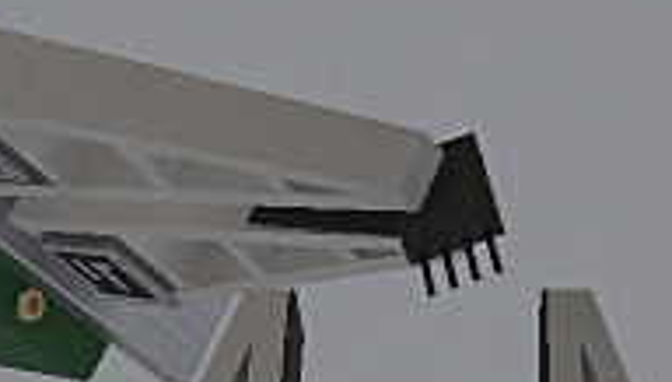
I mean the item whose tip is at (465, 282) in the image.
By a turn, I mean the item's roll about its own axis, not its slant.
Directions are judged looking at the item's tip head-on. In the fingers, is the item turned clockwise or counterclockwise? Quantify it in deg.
clockwise, 12°
